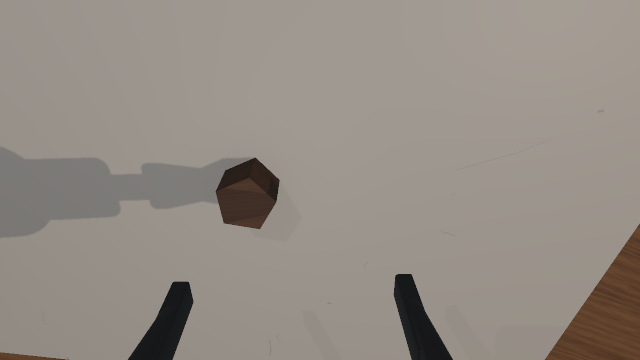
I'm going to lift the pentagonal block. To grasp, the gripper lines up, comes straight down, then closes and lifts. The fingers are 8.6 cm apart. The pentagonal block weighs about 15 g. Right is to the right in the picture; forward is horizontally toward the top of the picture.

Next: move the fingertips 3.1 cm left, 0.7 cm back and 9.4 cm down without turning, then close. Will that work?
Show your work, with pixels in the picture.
Open fingertips: [184, 198] and [316, 194]
Their height above the table: 0.9 cm
Way in: clear.
The fingers overlap it by 2.0 cm from their tips.
Width at the pads: 3.2 cm
Once gripped, the pads press on it about 20° from head-on.
Weight: about 15 g
Center of mass: [248, 193], 0.5 cm horizontally from the middle of where it's gripped
The pads can hold that.
Answer: Yes.
